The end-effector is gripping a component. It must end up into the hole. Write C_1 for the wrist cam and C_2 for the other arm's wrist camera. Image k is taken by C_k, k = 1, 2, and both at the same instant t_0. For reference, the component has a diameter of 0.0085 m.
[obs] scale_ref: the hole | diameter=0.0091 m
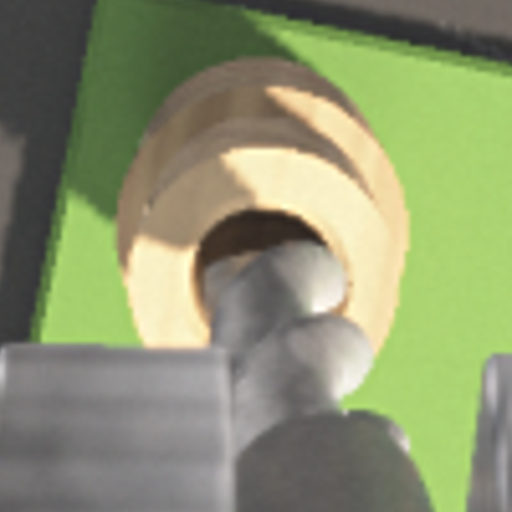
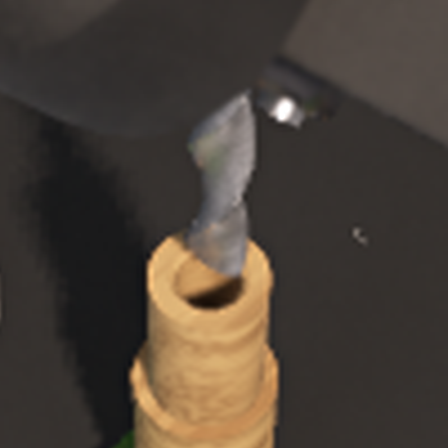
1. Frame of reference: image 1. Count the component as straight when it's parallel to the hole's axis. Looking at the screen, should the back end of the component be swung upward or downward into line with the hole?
upward
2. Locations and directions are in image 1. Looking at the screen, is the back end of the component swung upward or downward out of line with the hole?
downward
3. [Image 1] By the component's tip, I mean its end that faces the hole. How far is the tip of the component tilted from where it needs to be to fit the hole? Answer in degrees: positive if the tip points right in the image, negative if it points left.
-2°
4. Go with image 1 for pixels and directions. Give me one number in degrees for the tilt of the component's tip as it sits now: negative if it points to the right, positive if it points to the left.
+2°
